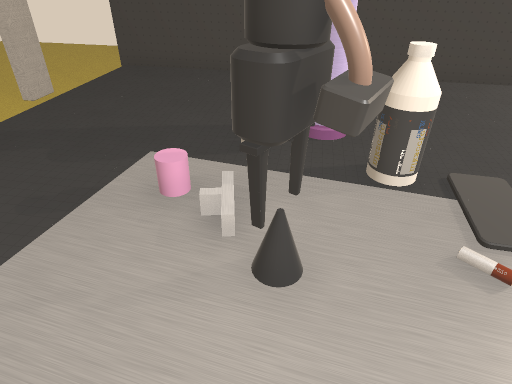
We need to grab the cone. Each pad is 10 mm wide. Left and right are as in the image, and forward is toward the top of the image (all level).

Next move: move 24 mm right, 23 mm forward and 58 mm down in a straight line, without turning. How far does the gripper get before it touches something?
About 41 mm
